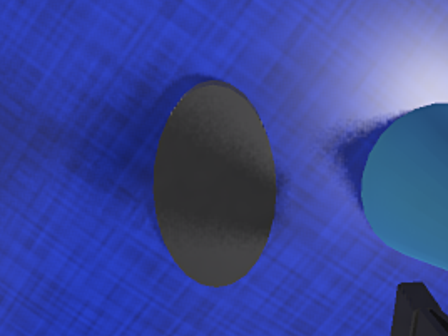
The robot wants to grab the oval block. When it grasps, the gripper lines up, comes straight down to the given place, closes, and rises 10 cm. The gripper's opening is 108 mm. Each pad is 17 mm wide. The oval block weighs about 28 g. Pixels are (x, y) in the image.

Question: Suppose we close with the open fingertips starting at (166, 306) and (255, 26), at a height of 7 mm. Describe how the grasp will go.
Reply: It's held firmly, and lifts cleanly.
